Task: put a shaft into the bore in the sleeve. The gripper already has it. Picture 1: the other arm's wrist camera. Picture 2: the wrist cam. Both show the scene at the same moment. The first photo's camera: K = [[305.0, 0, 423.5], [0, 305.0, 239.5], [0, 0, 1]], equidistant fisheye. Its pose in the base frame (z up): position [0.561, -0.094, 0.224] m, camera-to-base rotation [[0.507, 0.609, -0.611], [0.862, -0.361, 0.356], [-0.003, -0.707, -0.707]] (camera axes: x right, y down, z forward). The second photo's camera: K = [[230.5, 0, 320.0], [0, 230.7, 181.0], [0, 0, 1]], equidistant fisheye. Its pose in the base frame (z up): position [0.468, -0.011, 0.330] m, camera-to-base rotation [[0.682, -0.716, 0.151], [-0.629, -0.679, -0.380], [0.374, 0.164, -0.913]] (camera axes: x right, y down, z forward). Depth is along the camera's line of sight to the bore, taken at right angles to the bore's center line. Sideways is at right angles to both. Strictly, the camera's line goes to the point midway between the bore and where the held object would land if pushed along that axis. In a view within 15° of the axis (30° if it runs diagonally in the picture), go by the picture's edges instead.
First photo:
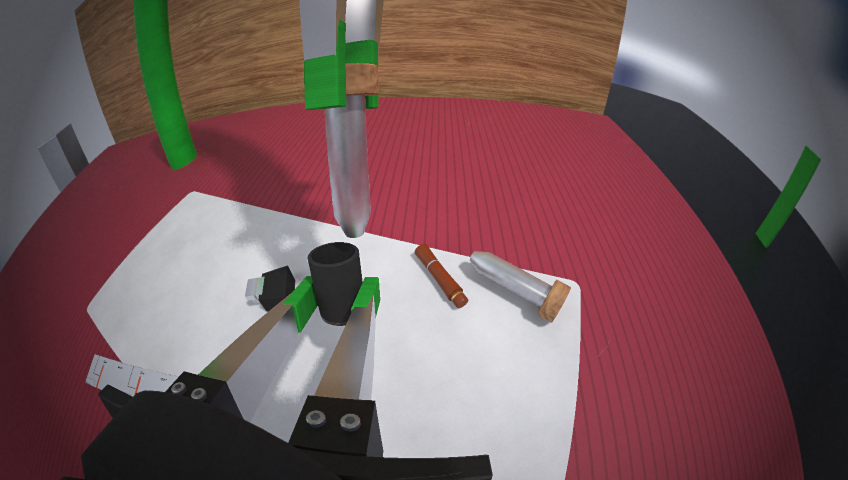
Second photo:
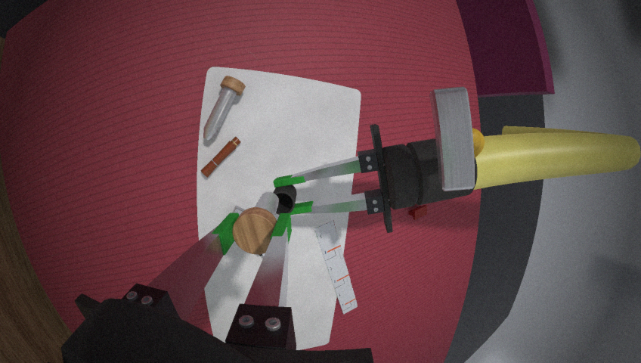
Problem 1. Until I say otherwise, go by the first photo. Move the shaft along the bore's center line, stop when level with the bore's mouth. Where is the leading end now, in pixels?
[356, 245]
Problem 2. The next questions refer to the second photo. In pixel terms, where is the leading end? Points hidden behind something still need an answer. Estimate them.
[271, 197]
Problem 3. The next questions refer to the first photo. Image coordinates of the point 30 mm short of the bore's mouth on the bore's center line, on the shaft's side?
[324, 190]
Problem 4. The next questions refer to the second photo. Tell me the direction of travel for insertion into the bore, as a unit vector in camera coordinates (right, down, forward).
[-0.05, -0.25, 0.97]
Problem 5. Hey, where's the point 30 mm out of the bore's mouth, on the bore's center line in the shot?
[278, 215]
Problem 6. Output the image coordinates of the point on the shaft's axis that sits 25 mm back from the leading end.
[266, 207]
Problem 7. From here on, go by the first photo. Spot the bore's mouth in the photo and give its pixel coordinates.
[333, 252]
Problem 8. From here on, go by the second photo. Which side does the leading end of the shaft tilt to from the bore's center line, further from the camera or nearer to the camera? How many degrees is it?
0.8 deg further
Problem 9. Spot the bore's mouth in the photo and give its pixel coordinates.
[282, 203]
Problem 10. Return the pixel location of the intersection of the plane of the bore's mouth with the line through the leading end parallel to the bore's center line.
[272, 195]
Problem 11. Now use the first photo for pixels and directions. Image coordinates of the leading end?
[354, 234]
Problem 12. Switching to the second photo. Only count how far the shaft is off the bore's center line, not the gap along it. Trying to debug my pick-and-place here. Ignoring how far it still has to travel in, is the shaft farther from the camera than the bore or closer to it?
Closer
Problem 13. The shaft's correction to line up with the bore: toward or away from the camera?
Away
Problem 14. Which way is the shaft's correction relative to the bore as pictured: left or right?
Right
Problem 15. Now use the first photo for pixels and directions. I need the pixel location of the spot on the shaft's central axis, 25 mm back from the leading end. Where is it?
[349, 182]
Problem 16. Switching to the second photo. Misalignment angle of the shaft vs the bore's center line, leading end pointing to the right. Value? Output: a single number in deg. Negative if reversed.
-0.6
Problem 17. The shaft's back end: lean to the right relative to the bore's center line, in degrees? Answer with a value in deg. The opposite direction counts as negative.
0.6
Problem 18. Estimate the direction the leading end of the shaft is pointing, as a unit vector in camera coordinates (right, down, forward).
[-0.06, -0.24, 0.97]
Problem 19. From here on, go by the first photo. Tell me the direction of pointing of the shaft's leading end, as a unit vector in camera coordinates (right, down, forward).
[0.00, 0.90, 0.44]
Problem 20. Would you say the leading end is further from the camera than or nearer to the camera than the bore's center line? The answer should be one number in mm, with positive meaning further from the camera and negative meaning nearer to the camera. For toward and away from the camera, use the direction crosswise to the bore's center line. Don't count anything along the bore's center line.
4.3
